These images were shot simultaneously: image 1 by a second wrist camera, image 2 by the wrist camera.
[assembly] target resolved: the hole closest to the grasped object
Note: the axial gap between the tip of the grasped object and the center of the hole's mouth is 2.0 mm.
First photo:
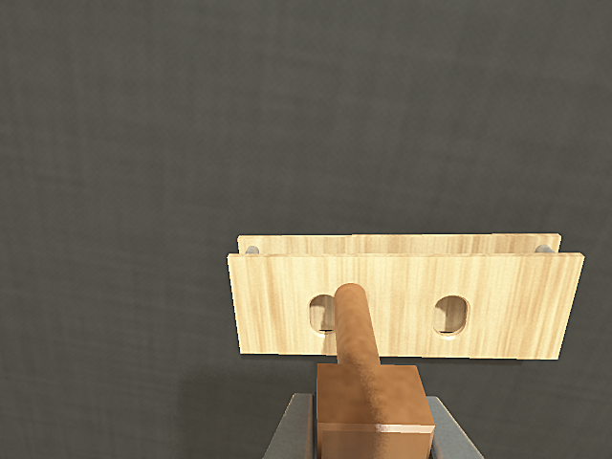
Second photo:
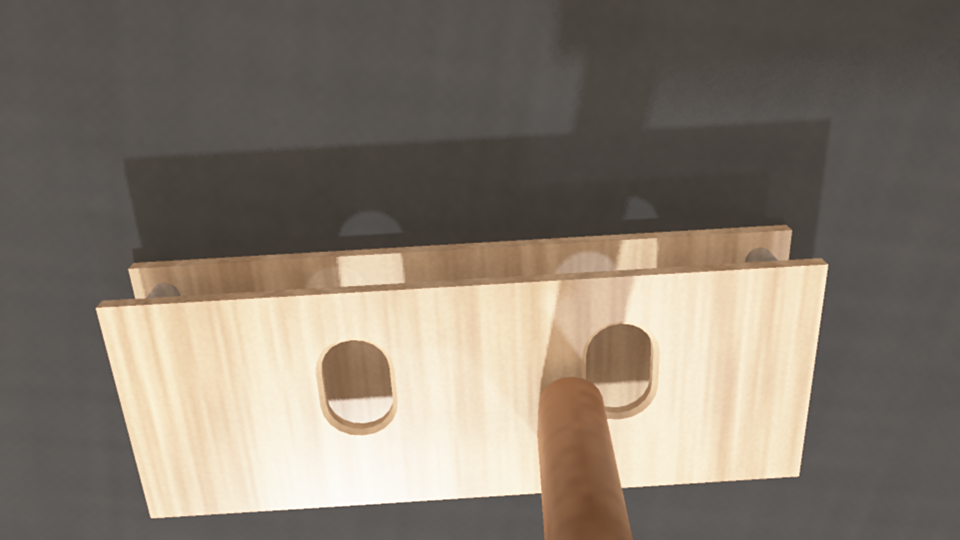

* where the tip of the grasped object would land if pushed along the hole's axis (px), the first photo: (349, 299)
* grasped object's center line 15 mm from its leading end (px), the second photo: (577, 473)
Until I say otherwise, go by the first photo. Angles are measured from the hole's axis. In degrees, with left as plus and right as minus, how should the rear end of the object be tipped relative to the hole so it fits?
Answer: +3.5°
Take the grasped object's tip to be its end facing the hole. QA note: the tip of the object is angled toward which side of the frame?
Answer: Left
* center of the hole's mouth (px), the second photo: (620, 371)
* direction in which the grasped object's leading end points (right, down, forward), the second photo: [0.02, -0.41, 0.91]
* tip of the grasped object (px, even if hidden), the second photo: (569, 418)
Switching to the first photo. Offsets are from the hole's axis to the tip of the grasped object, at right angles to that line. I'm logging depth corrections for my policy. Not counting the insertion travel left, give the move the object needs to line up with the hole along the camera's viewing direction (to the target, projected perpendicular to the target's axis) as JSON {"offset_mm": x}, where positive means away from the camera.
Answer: {"offset_mm": 7.7}
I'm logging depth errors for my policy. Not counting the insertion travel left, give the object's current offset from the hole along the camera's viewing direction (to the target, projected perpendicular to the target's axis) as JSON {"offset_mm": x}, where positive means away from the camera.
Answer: {"offset_mm": -7.7}
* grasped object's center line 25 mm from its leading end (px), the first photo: (356, 351)
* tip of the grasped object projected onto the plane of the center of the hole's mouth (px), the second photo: (567, 411)
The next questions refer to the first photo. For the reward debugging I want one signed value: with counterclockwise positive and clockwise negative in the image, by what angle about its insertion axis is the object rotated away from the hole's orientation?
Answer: -3.3°
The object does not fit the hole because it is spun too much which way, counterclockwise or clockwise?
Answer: clockwise
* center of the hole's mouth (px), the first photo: (324, 316)
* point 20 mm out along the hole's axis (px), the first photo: (322, 354)
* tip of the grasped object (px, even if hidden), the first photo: (349, 303)
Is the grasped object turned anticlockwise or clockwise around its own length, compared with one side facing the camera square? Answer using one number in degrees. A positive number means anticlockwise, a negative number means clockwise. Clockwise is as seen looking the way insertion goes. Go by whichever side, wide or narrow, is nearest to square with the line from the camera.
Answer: -9.8
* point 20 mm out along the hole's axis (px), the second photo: (646, 441)
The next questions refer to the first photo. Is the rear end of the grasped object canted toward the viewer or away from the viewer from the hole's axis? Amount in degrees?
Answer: 0.0 deg
